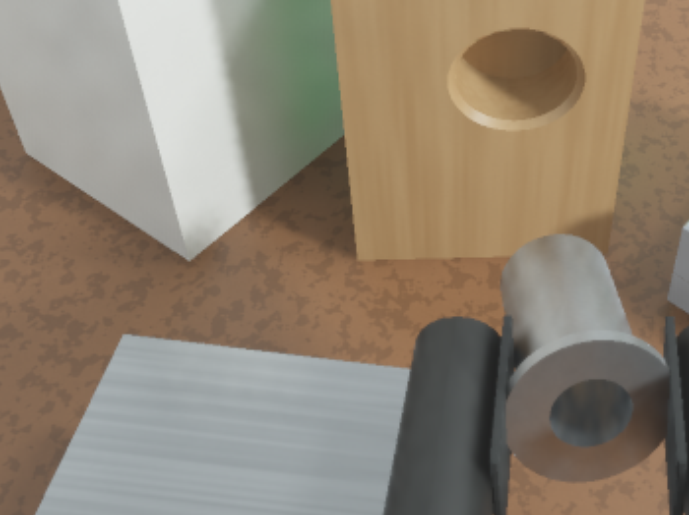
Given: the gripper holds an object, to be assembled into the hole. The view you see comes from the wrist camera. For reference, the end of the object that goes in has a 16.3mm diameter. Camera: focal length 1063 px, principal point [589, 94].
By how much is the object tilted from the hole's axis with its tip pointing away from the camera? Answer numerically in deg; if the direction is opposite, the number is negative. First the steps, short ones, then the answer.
If it were straight, the object would be seen about 53° from end-on
It's seen about 35° from end-on
Its tail end leans 53 - 35 = 18° towards the camera, so its tip points away from the camera
Answer: 18
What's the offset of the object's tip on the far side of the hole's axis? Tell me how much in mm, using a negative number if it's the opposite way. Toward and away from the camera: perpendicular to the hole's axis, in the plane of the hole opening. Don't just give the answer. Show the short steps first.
Tip at [554, 281], hole at [516, 81]
Gap along the axis ≈ 34.8 mm
Pushed straight in, it lands at [539, 119]
Its miss has a component of 39.1 px away from the camera
Scale that way ≈ 4.29 px/mm
Offset = 39.1 / 4.29 = 9.1 mm
Answer: 9.1
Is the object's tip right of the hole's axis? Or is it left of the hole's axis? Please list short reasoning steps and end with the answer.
Tip at [554, 281], hole at [516, 81]
Gap along the axis ≈ 34.8 mm
Pushed straight in, it lands at [539, 119]
Its miss has a component of 19.9 px right
Scale that way ≈ 5.91 px/mm
Offset = 19.9 / 5.91 = 3.4 mm
Answer: right
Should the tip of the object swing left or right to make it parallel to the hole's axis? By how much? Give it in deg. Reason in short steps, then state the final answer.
Tip at [554, 281]
20 mm back along its center line: [578, 365]
If it were straight, that would be at [565, 400]
The difference has a component of 14.8 px right
At about 7.5 px/mm, that's 14.8 / 7.5 = 2.0 mm
Its tail end leans asin(2.0 / 20) = 6° that way, so its tip points left
Answer: 6 degrees right
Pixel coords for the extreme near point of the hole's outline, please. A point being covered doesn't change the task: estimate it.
[512, 34]
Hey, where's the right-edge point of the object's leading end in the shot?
[608, 273]
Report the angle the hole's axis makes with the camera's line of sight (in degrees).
42
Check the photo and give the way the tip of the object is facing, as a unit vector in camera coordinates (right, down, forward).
[-0.18, -0.40, 0.90]
